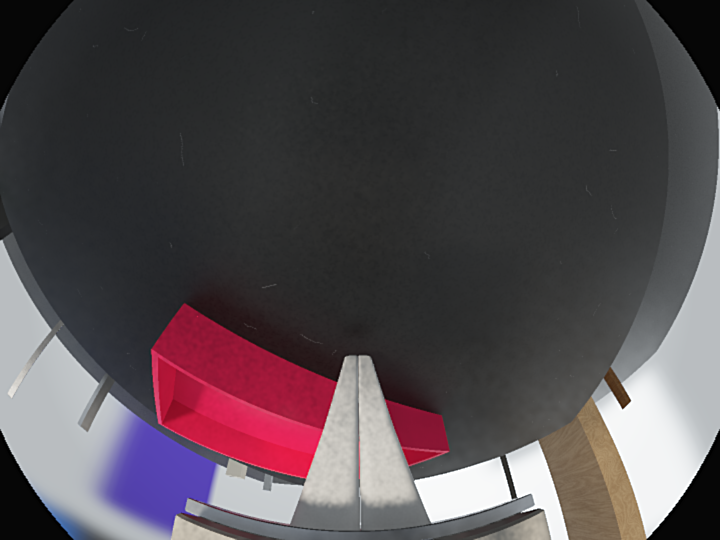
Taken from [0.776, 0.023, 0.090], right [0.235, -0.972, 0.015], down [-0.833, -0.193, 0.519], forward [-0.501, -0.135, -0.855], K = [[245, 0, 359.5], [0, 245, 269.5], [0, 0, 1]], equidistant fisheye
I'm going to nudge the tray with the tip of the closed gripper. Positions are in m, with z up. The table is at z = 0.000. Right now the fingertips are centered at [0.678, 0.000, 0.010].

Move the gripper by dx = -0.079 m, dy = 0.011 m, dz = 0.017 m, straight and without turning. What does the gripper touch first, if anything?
The tray

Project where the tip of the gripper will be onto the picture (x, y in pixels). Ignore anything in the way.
[318, 436]

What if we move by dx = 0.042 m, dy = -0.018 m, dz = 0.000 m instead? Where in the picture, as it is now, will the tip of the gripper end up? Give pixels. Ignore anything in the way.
[420, 302]
